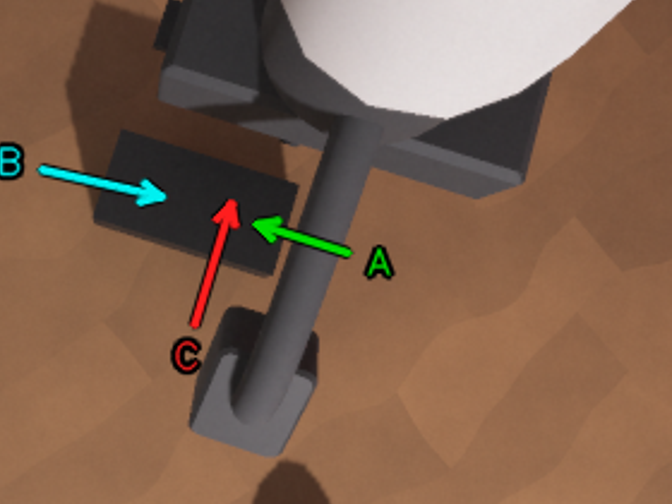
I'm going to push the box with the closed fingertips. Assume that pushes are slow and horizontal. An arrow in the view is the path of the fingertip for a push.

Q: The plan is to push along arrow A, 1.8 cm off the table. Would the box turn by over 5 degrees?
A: No

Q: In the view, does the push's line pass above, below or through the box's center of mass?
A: Through it

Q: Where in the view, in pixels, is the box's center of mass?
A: (194, 205)

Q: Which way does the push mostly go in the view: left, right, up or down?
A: left

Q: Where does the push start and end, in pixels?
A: From (347, 252) to (257, 224)
